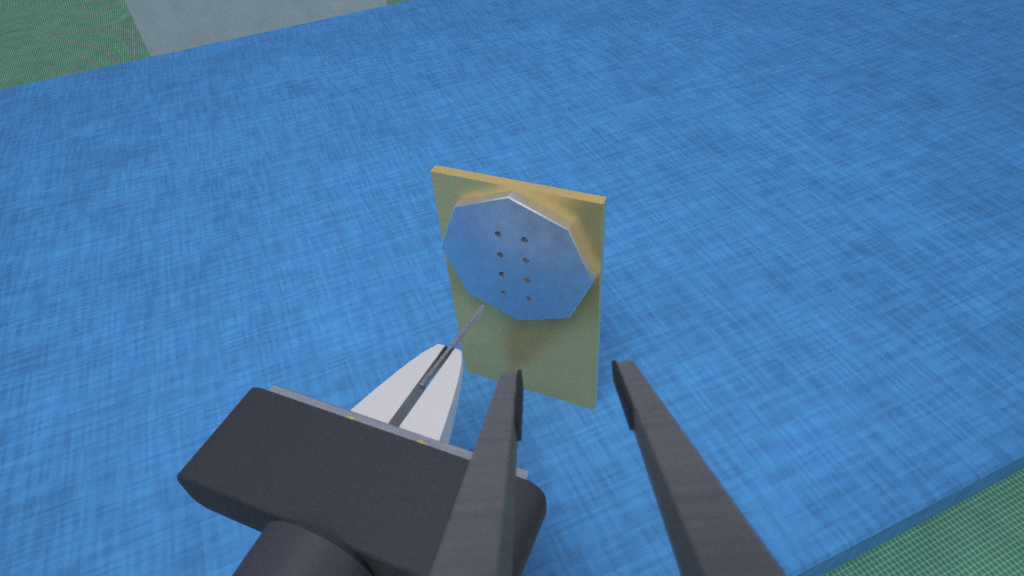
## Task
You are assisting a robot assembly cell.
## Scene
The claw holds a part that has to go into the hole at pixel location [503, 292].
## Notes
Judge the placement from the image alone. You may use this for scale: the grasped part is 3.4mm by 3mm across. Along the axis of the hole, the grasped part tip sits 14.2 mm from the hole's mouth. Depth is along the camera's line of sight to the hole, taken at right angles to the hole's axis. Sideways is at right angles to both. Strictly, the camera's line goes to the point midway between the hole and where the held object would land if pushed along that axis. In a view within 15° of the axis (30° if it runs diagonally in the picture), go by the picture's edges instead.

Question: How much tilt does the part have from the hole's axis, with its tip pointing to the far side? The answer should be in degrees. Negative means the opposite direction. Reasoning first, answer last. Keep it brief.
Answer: Tip at (483, 306)
50 mm back along its center line: (437, 365)
If it were straight, that would be at (440, 377)
The difference has a component of 7.4 px to the near side
At about 1.09 px/mm, that's 7.4 / 1.09 = 6.8 mm
Its rear end leans asin(6.8 / 50) = 8° that way, so its tip points to the far side
Answer: +8
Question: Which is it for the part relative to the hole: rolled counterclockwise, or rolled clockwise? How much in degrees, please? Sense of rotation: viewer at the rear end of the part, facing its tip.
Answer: Unclear from this view: probably between 15° clockwise and 43° counterclockwise. A closer look or another angle would help.
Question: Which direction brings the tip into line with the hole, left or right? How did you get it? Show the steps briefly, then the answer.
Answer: Tip at (483, 306), hole at (503, 292)
Gap along the axis ≈ 14.2 mm
Pushed straight in, it lands at (494, 289)
Its miss has a component of 10.2 px left
Scale that way ≈ 1.84 px/mm
Offset = 10.2 / 1.84 = 5.5 mm
Answer: right
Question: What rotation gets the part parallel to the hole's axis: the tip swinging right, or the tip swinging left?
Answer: left
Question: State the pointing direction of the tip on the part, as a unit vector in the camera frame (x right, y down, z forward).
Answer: [0.40, -0.54, 0.74]
